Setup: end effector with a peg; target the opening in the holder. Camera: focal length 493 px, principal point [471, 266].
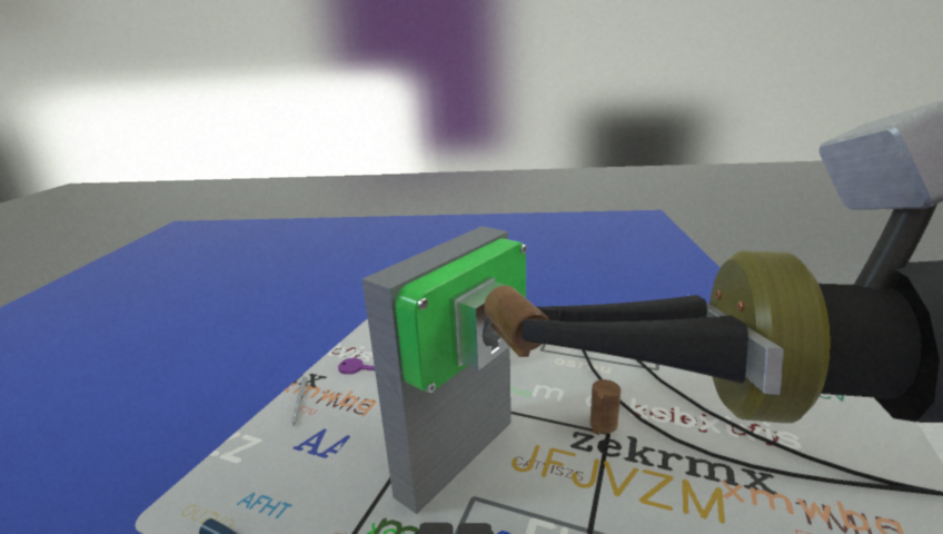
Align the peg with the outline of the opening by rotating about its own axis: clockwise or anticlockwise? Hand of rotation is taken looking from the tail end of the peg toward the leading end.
anticlockwise
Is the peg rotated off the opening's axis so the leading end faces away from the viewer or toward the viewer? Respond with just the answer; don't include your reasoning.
away
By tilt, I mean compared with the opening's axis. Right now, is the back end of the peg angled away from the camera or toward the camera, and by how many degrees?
Toward the camera, 24 degrees
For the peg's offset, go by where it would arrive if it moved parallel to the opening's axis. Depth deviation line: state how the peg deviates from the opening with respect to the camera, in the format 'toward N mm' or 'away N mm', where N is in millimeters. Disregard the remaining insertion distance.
toward 10.5 mm
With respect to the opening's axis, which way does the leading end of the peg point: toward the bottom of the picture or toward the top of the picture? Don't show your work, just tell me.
up
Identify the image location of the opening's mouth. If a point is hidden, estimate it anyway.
[494, 327]
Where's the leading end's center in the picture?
[501, 302]
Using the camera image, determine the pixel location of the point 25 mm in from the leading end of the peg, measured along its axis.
[521, 321]
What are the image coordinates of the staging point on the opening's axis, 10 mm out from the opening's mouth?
[508, 332]
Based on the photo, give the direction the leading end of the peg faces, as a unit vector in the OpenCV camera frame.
[-0.38, -0.35, 0.86]
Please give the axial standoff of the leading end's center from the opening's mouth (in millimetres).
5.1 mm
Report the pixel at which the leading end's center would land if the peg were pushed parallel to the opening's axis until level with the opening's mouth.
[494, 300]
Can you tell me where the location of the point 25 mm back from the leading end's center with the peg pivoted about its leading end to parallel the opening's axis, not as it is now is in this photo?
[538, 314]
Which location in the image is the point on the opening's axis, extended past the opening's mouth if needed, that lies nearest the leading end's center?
[501, 330]
